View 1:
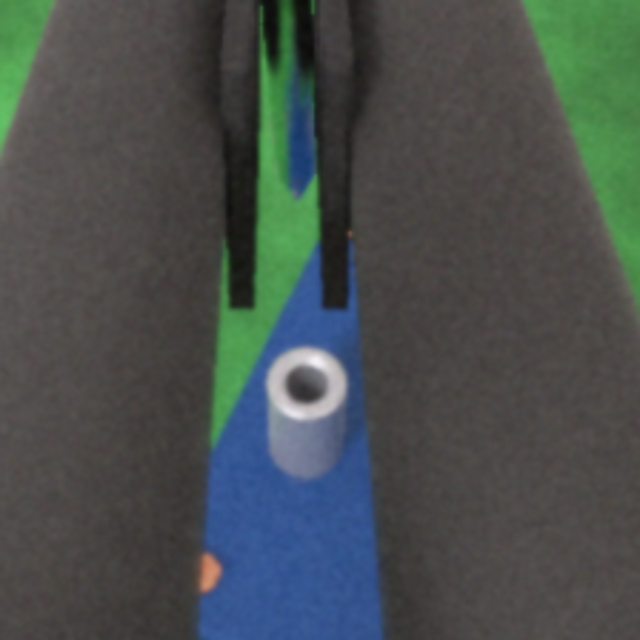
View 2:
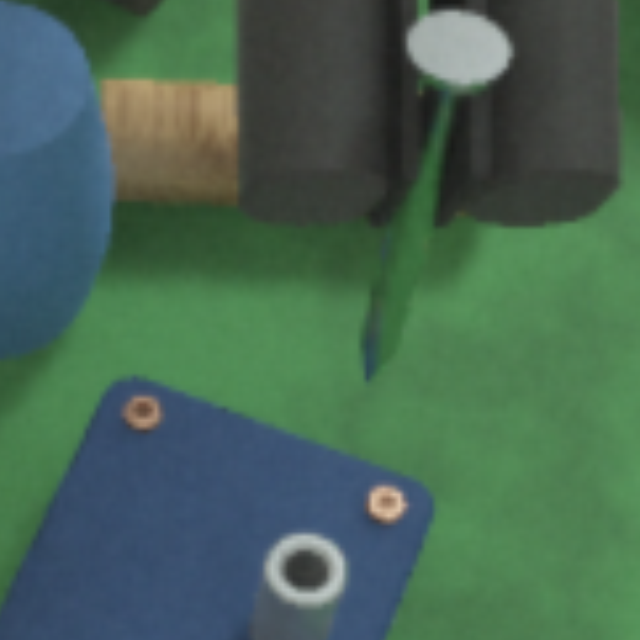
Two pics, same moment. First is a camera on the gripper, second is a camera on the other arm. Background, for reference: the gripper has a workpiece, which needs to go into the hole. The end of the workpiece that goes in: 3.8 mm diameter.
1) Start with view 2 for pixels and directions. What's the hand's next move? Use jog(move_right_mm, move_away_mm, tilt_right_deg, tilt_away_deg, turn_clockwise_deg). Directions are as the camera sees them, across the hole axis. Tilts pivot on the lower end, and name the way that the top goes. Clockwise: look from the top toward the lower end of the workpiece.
jog(-0.8, -1.4, 1, -8, 0)
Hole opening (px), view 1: (306, 380)
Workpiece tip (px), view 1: (297, 198)
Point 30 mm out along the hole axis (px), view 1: (309, 225)
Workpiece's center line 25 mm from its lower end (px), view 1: (288, 38)
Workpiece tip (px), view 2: (368, 380)
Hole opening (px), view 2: (306, 567)
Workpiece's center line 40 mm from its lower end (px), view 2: (453, 65)
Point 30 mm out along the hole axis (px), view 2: (348, 423)
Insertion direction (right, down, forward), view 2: [-0.01, 0.44, 0.90]
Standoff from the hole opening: 36.0 mm
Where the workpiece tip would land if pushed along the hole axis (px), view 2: (316, 558)
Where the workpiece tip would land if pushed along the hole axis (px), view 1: (296, 390)
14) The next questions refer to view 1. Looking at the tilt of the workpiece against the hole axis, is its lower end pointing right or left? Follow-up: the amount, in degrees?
Right, 1 degree
